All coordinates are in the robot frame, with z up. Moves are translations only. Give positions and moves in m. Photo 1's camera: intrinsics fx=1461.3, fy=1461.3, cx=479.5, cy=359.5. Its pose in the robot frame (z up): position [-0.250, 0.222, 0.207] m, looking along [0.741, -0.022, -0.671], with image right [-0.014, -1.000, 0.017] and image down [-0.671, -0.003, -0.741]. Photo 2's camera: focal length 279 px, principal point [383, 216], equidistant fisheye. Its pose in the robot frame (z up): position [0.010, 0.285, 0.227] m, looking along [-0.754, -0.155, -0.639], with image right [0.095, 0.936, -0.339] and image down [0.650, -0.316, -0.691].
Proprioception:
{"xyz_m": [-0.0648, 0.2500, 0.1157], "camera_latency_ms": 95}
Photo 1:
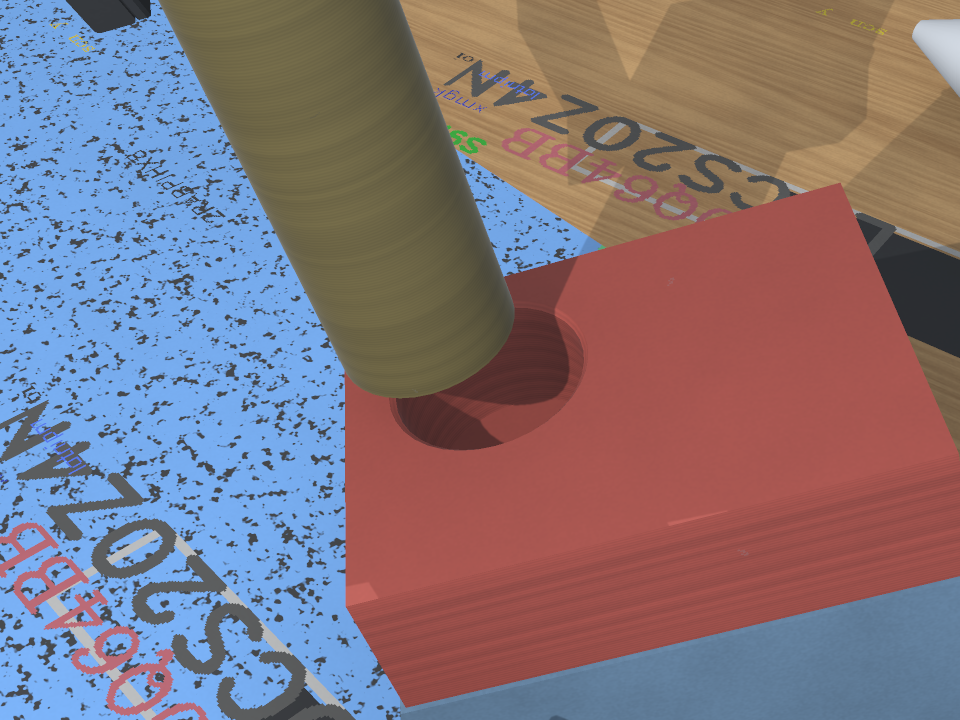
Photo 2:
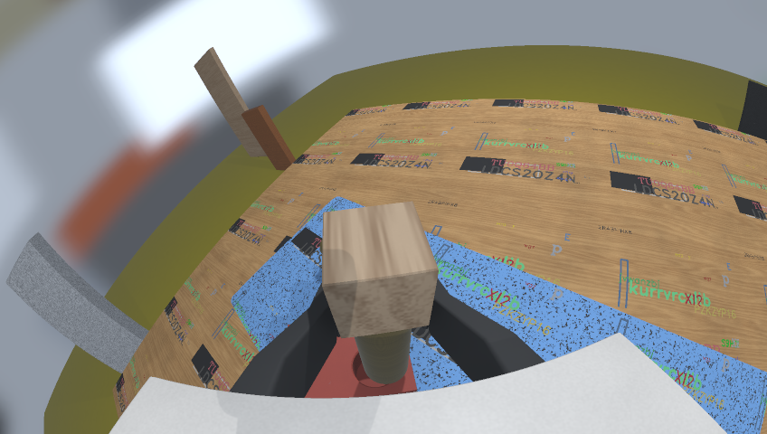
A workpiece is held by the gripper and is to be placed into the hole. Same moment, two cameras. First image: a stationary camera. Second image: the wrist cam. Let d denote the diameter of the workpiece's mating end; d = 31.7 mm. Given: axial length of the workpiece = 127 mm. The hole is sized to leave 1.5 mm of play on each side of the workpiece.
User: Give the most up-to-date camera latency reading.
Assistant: 95 ms

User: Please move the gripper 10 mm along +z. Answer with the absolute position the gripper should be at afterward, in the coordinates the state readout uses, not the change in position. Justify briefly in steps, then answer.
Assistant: Now at [-0.0648, 0.2500, 0.1157]
Move by [0.0000, 0.0000, 0.0100]
x: -0.0648 + 0.0000 = -0.0648
y: 0.2500 + 0.0000 = 0.2500
z: 0.1157 + 0.0100 = 0.1257
So: [-0.0648, 0.2500, 0.1257]

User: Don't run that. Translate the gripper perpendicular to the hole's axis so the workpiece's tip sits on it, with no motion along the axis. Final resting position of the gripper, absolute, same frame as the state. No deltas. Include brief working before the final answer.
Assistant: Now at [-0.0648, 0.2500, 0.1157]
Move by [-0.0030, -0.0076, 0.0024]
x: -0.0648 - 0.0030 = -0.0678
y: 0.2500 - 0.0076 = 0.2424
z: 0.1157 + 0.0024 = 0.1181
So: [-0.0678, 0.2424, 0.1181]
